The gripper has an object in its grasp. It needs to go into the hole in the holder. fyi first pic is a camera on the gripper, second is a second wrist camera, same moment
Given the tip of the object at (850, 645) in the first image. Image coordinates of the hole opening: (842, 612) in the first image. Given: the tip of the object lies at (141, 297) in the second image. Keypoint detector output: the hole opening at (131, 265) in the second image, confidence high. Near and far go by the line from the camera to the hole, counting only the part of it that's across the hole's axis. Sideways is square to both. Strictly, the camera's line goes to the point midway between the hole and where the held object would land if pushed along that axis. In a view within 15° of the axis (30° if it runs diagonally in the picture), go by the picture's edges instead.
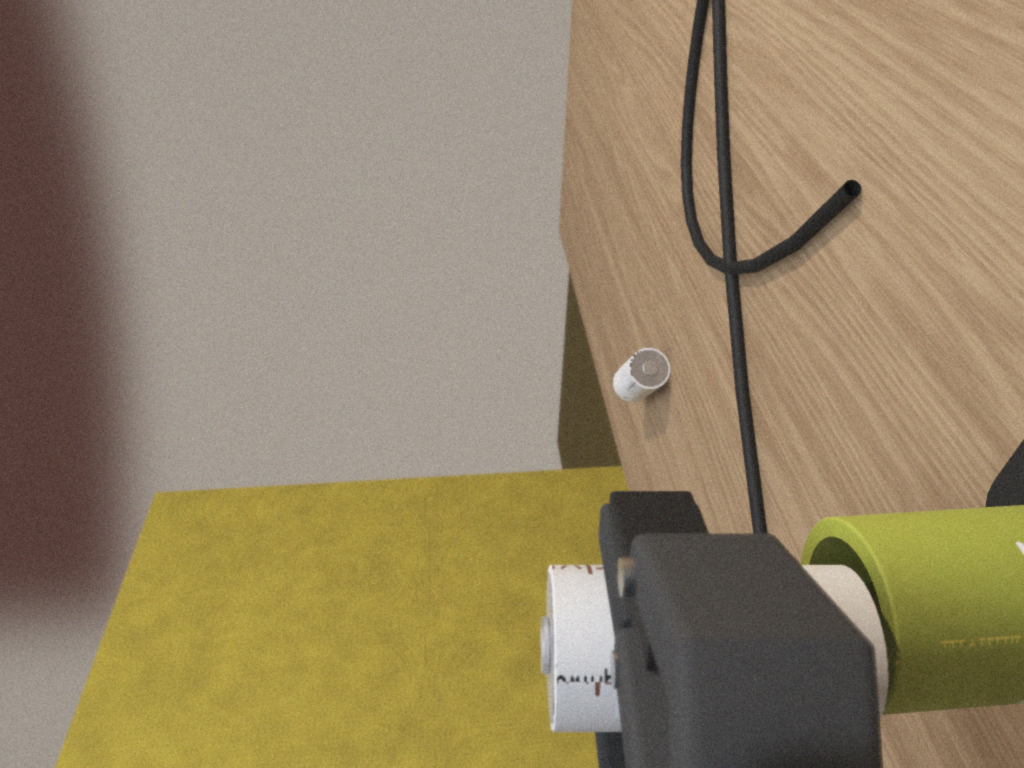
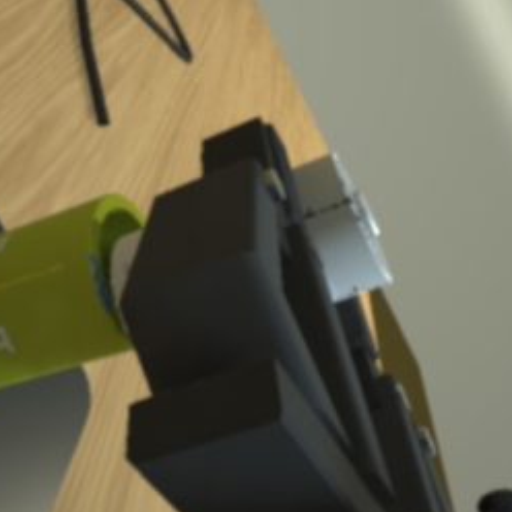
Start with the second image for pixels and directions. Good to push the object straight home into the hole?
No. Swing the object's rear end 3° down in the image and 4° toward the camera, pivoting on its tip. Shift the object 7 mm up in the image and 5 mm away from the camera. Then push it straight in.
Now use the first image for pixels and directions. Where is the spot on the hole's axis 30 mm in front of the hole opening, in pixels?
(676, 624)
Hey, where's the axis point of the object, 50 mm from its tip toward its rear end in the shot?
(549, 645)
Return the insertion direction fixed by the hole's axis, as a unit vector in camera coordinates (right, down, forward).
[1.00, -0.05, 0.07]
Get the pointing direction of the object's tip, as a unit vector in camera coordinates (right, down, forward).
[1.00, 0.00, 0.00]
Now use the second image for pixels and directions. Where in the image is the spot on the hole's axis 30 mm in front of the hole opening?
(252, 226)
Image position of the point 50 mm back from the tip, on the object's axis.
(362, 213)
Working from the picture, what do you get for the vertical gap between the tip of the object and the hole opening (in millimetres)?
3 mm
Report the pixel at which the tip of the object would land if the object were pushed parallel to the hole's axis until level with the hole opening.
(129, 300)
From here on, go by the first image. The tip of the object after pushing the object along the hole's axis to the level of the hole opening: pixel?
(867, 644)
